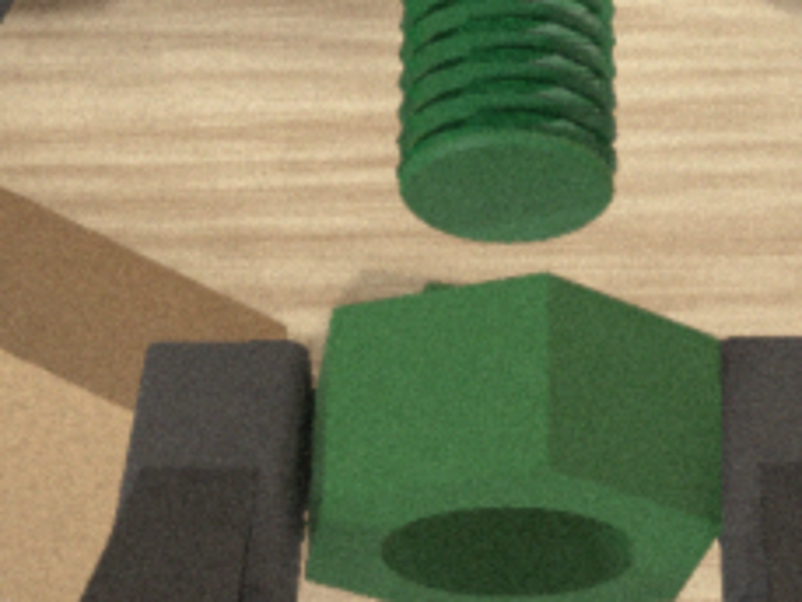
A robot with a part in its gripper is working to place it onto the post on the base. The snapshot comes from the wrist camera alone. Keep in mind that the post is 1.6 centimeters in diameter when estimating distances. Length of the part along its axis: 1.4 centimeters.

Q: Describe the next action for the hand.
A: It's lined up and straight, so slide it straight on.
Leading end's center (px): [510, 367]
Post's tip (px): [507, 196]
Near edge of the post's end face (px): [507, 144]
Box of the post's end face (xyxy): [404, 144, 609, 244]
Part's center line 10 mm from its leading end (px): [509, 503]
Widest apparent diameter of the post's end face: 204 px
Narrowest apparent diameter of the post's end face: 99 px
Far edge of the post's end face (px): [507, 244]
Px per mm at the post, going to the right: 14.1
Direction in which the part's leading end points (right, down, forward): [0.00, -0.90, 0.44]
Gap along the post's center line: 13.4 mm
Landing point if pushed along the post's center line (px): [510, 195]
